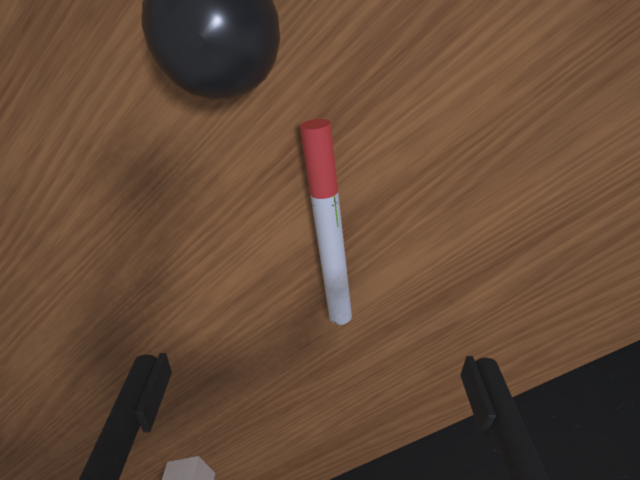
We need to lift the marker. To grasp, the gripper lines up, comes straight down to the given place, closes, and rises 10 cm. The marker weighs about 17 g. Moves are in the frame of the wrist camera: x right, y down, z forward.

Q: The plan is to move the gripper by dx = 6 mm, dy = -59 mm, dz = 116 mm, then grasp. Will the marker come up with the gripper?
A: Yes.

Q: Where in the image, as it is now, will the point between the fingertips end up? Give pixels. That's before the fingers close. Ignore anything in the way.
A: (328, 205)

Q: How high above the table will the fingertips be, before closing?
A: 4 mm

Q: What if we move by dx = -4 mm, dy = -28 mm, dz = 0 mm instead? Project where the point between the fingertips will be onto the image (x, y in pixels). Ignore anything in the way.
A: (304, 274)

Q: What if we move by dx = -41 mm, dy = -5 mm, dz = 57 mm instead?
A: (226, 314)
